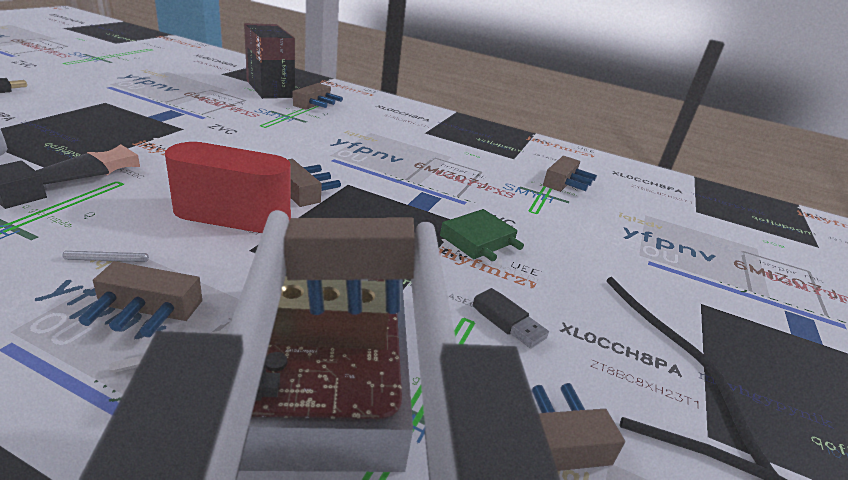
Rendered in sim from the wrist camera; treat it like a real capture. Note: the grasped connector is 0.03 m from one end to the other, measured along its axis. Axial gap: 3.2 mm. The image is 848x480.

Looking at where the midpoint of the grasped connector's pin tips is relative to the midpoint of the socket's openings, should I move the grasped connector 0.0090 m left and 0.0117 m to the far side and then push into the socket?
No. Tilt the grasped connector's tail end 6 degrees right and 4 degrees to the near side, pivoting on its leading end. Turn it 2 degrees counterclockwise, as seen from its tail end. Then make that move, and slide it straight in.
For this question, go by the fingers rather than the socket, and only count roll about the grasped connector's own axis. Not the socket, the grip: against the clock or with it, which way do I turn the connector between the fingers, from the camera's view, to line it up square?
against
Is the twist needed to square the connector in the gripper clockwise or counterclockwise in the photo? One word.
counterclockwise
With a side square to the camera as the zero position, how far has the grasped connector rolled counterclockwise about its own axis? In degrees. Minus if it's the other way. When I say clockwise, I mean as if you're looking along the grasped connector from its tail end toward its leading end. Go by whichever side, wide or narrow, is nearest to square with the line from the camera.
-6
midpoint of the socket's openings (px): x=328, y=293
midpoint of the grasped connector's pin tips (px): x=355, y=310
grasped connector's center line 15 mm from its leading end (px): x=352, y=270
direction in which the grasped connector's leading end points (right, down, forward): [-0.02, 0.88, 0.48]
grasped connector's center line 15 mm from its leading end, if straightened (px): x=358, y=272
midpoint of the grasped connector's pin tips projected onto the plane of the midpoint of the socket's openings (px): x=354, y=317
